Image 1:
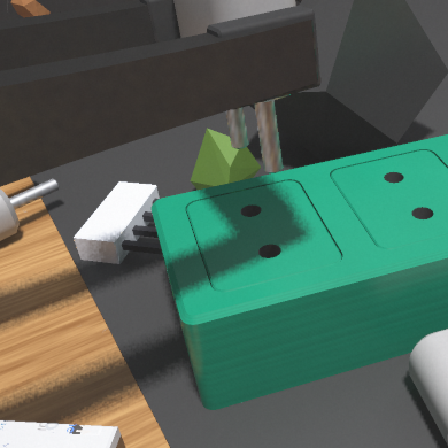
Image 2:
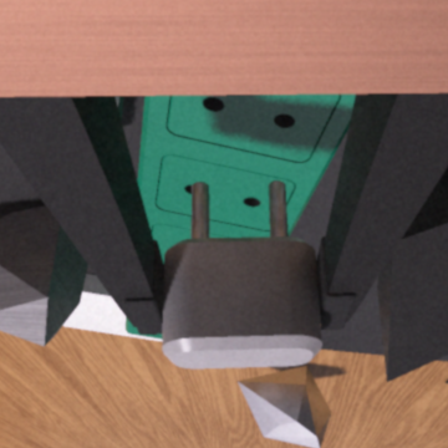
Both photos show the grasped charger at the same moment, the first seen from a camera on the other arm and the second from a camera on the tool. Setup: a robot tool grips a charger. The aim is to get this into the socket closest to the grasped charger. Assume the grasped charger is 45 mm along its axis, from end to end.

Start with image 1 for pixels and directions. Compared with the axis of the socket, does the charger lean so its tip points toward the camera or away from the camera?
Toward

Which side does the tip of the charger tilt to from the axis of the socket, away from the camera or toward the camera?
Toward

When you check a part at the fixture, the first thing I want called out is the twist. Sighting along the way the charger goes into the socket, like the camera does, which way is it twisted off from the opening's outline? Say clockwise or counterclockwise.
counterclockwise

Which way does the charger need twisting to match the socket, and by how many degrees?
Clockwise, 11°
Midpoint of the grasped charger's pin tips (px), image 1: (256, 157)
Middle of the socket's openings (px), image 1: (259, 230)
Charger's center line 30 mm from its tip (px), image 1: (236, 30)
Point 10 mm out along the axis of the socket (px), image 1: (255, 198)
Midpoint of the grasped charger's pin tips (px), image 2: (238, 184)
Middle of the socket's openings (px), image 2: (249, 112)
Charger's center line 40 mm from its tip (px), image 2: (242, 336)
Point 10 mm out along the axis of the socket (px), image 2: (245, 144)
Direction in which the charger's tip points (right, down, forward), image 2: [-0.04, -0.93, 0.38]
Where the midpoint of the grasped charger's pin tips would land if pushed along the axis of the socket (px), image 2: (247, 116)
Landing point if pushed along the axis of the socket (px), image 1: (265, 229)

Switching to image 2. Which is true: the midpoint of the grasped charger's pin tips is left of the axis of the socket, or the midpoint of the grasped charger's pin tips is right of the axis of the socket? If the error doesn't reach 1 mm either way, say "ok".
ok
